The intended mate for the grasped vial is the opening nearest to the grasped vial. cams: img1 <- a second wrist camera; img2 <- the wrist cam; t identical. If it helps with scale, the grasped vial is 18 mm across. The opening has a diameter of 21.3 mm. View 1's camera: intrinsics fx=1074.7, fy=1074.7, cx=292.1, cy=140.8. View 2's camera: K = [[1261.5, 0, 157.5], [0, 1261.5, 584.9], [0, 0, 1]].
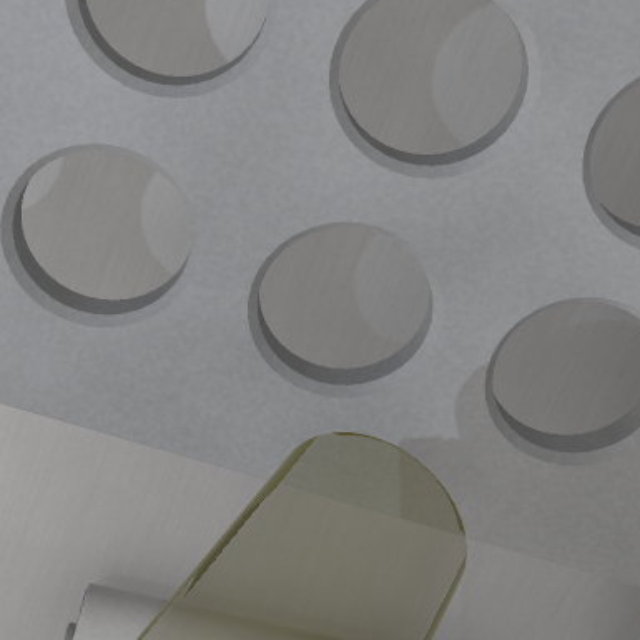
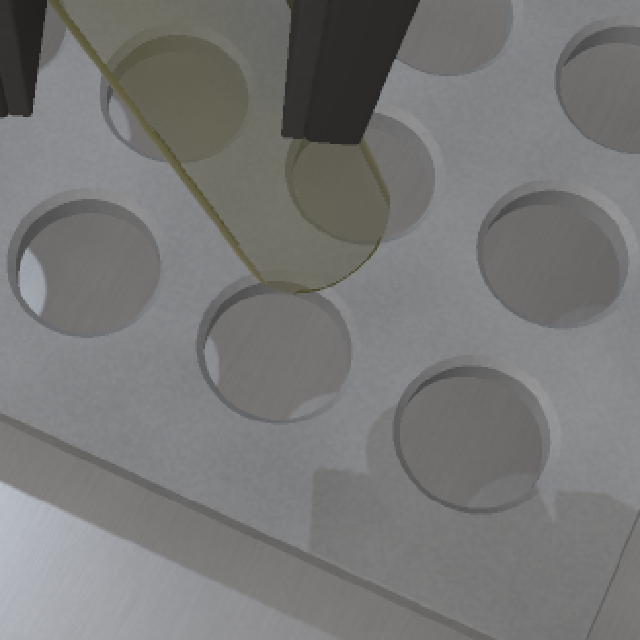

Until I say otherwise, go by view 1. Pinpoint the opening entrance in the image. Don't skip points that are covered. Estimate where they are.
(345, 312)

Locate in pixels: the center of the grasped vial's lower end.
(371, 518)

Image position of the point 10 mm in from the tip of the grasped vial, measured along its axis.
(324, 590)

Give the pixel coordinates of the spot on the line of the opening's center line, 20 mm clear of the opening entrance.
(351, 404)

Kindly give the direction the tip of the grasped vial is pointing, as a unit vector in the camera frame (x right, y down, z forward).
[0.43, -0.27, 0.86]

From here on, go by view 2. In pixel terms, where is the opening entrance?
(278, 346)

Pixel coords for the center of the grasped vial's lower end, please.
(315, 225)

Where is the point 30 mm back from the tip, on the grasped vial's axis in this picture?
(214, 61)

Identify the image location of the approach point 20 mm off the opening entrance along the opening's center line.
(292, 282)

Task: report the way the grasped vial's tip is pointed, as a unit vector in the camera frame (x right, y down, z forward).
[0.42, 0.26, 0.87]

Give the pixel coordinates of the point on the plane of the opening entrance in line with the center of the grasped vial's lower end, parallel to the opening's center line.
(286, 353)

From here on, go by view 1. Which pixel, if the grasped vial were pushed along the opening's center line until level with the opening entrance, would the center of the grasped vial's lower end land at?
(355, 320)

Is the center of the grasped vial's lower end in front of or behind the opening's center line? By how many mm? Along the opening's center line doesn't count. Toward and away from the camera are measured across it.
behind, 1.1 mm

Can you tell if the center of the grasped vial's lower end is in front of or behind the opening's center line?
behind

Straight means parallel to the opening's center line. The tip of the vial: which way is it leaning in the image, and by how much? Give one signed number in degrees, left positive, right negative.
-25°

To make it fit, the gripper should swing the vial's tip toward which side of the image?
Left
